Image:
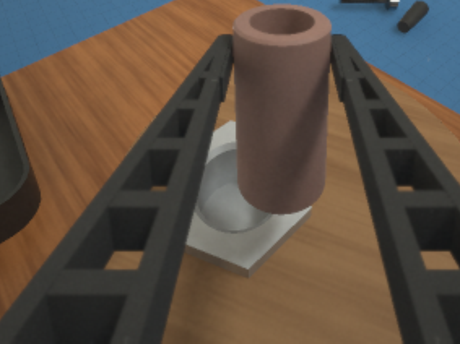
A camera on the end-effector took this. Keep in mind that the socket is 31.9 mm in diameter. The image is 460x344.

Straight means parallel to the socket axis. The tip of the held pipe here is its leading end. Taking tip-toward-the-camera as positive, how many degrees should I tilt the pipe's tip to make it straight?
-13 degrees
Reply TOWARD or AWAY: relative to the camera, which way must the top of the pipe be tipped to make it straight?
TOWARD
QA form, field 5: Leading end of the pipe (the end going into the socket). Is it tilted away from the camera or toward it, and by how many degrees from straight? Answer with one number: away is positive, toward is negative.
-13°
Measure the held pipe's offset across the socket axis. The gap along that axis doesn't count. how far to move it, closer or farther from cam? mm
farther, 15.3 mm
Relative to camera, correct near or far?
Far
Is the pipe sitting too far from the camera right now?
No
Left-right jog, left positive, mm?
15.0 mm
